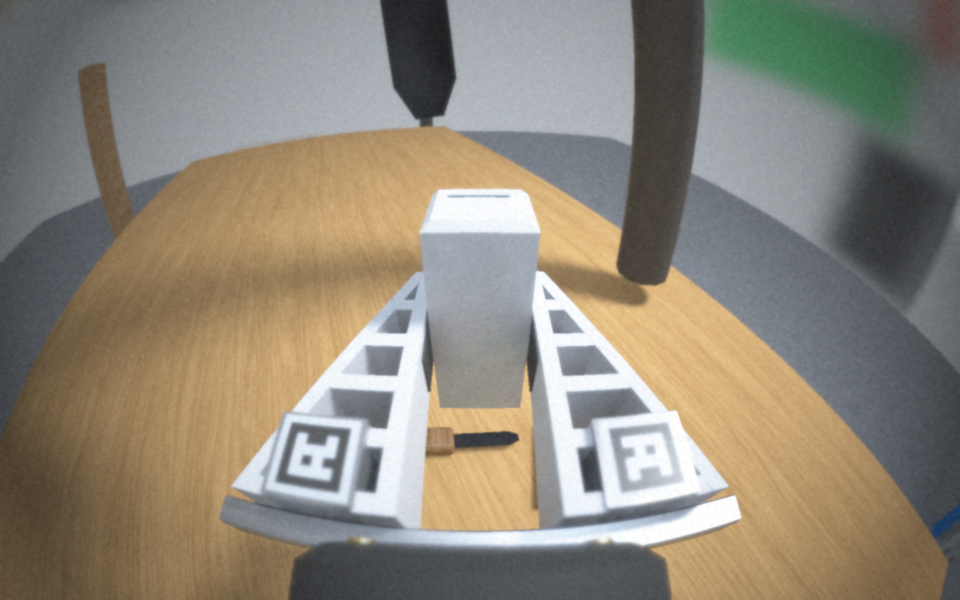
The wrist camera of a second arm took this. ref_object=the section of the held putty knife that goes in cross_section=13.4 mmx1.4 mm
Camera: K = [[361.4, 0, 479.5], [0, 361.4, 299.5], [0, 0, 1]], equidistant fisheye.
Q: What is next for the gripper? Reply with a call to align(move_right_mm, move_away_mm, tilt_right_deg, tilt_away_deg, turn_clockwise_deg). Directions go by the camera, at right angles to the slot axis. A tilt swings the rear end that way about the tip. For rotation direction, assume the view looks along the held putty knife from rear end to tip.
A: align(10.1, -0.3, 6, 1, 0)
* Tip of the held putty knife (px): (429,117)
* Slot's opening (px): (477,195)
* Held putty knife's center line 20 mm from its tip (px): (417,29)
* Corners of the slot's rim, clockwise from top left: (446,193), (508,193), (509,197), (445,197)
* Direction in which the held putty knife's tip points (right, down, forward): [0.10, 0.79, 0.61]
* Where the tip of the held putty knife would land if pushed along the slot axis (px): (433,196)
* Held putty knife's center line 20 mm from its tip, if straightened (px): (427,28)
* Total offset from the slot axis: 10.1 mm
